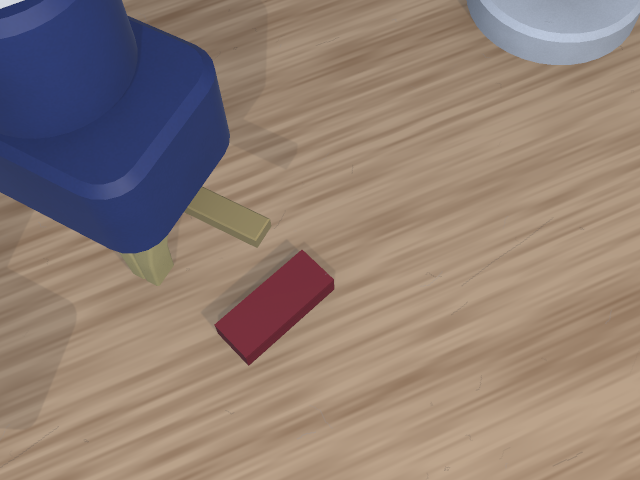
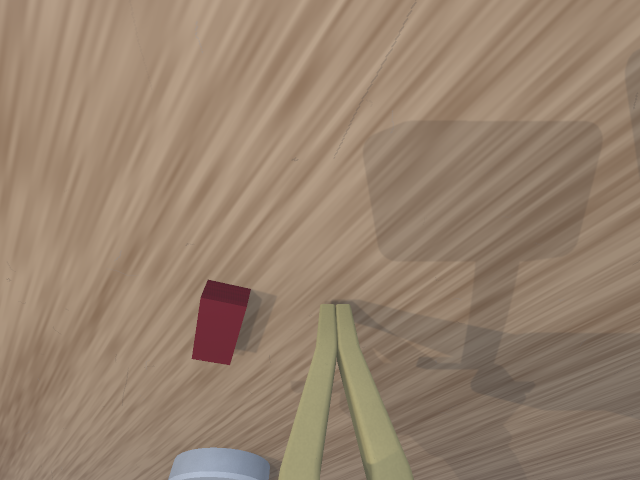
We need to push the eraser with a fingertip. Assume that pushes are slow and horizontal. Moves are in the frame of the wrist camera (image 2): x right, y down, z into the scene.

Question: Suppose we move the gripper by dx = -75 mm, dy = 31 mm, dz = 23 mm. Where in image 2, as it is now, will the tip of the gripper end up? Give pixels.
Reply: (199, 357)

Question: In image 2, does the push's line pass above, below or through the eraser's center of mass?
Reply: Below it

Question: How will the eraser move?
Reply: It slides, and turns clockwise by about 30° (seen from above).
